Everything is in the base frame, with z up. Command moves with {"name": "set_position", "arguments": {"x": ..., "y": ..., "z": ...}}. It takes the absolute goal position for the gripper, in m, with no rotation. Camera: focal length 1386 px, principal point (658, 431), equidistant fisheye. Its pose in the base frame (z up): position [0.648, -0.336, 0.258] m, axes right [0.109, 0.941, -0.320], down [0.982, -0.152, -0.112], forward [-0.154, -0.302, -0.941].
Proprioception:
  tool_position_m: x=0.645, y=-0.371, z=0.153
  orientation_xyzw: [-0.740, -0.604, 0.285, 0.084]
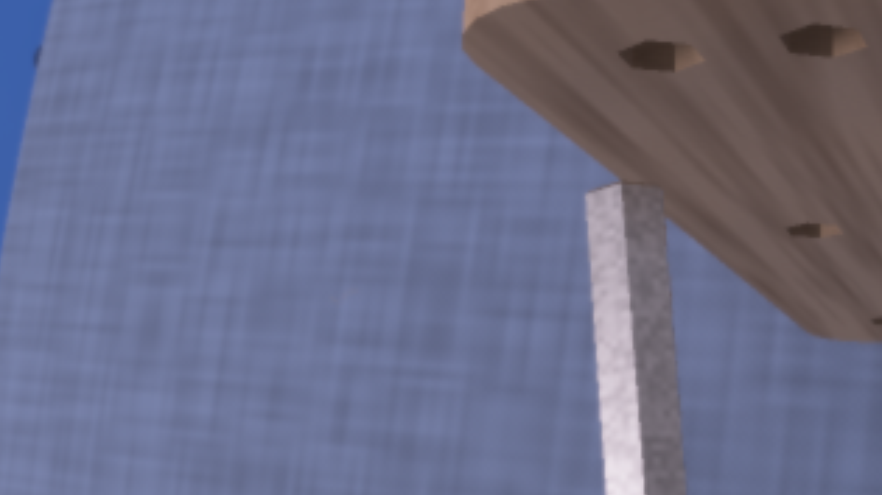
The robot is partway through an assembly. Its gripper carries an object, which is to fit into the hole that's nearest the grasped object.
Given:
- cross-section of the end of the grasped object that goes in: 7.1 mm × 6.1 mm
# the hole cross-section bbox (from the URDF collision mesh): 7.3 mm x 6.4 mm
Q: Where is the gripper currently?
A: x=0.645, y=-0.371, z=0.153
